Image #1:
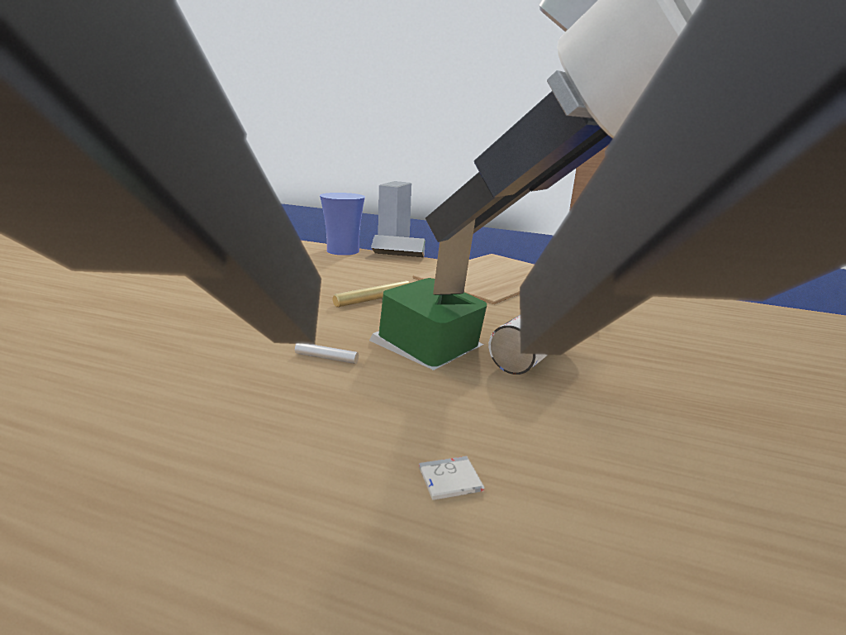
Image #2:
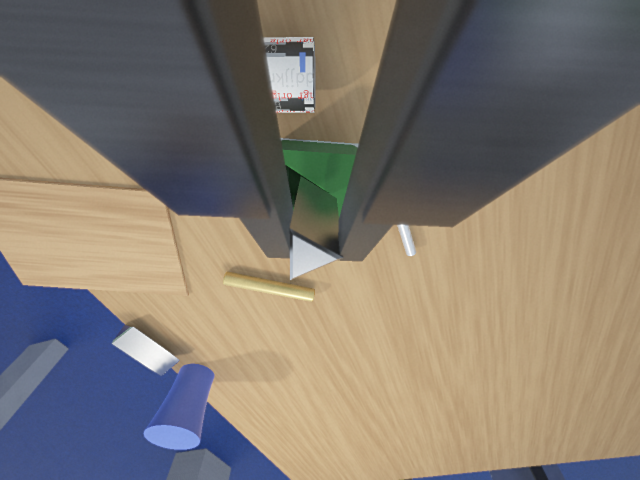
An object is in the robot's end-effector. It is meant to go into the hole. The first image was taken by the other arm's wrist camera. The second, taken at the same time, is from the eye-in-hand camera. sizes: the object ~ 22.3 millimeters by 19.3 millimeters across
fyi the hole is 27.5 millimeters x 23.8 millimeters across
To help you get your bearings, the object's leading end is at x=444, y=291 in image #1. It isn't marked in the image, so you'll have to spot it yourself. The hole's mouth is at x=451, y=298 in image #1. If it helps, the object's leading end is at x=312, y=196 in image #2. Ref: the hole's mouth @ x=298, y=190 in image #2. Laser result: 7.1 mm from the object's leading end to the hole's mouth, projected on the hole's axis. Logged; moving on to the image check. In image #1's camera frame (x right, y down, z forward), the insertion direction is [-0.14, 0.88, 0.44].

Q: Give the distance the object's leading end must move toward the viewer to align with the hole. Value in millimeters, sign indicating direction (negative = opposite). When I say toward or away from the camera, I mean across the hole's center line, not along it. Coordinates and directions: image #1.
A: -6.5

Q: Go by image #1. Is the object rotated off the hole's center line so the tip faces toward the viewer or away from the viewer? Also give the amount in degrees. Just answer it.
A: Toward, 1°

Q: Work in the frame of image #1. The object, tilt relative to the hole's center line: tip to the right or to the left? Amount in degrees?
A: Right, 2°

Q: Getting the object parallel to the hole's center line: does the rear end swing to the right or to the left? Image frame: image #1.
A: Right

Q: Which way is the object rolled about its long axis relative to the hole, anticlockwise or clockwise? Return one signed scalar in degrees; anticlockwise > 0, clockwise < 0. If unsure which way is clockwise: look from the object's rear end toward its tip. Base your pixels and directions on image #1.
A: 1
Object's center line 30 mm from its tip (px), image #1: x=450, y=248
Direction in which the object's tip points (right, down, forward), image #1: [-0.11, 0.90, 0.42]
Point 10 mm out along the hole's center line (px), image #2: x=296, y=196
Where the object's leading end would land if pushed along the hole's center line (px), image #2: x=313, y=192
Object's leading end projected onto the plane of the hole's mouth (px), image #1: x=443, y=301
